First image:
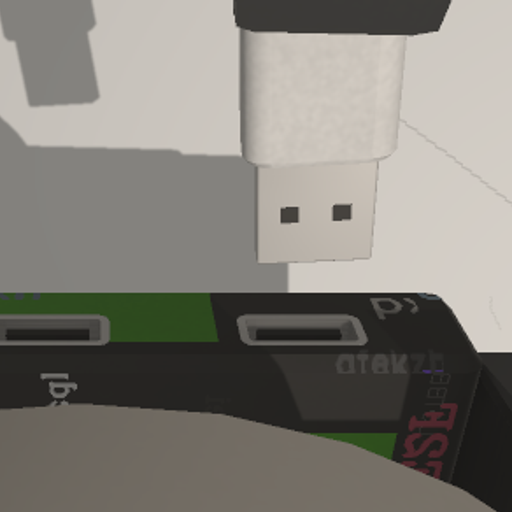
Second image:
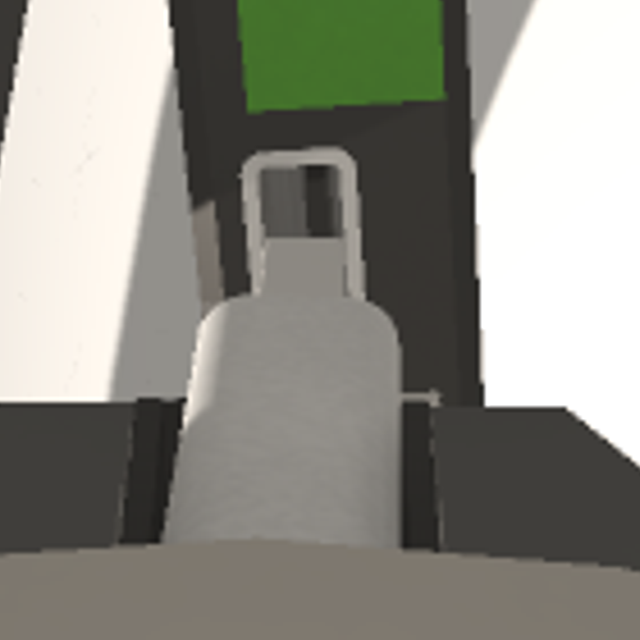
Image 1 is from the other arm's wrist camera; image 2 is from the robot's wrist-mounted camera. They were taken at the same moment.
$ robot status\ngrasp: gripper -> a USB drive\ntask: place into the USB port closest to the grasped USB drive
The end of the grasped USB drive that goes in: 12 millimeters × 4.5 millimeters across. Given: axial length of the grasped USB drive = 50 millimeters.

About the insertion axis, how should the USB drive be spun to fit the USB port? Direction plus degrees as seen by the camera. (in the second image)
CCW 5°
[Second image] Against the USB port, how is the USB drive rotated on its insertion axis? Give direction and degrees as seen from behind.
Clockwise 5°
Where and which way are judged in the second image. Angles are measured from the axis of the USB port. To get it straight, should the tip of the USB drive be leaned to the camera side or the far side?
Lean it 5° to the camera side.
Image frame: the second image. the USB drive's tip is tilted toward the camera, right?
no
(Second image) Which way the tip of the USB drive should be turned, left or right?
It should be turned to the left.
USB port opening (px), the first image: [301, 330]
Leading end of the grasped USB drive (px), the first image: [311, 252]
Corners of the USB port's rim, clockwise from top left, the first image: [244, 319], [350, 319], [359, 341], [249, 341]
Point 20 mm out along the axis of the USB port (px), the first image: [324, 161]
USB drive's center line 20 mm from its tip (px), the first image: [318, 66]
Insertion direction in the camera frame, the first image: [0.00, 0.81, 0.58]
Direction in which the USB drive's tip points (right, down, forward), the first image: [0.10, 0.80, 0.59]
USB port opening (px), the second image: [305, 260]
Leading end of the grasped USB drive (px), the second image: [305, 336]
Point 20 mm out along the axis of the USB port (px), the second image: [305, 429]
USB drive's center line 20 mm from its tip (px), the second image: [292, 493]
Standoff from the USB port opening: 9.7 mm
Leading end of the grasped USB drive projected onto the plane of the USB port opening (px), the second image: [305, 259]
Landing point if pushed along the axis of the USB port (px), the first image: [300, 330]
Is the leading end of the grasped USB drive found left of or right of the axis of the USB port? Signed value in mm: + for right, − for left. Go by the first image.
0.0
